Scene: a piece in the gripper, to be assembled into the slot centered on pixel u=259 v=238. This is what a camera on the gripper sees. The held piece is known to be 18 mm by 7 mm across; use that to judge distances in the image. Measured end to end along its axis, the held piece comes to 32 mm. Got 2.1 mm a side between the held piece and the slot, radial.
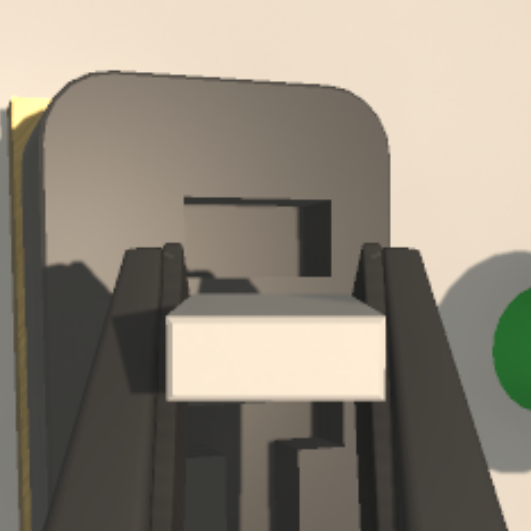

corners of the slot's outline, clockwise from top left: [183, 196], [330, 200], [331, 276], [185, 277]

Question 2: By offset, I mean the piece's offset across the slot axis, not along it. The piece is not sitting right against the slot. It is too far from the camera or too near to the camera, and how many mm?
Too near to the camera, by 8.2 mm.
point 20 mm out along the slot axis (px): [314, 228]

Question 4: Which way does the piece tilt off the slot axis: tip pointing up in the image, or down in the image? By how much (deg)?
up, 2 deg

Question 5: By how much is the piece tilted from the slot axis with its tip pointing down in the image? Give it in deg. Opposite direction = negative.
-2
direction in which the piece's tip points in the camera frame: [0.00, -0.12, 0.99]
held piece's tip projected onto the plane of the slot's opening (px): [210, 319]

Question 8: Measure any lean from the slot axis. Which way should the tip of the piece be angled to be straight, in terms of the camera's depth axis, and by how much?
Toward the camera, 20°

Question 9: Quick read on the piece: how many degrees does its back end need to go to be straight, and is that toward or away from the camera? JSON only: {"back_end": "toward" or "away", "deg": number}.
{"back_end": "away", "deg": 20}
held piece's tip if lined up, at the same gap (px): [329, 225]
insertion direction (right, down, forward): [-0.33, -0.05, 0.94]
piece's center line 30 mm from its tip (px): [275, 357]
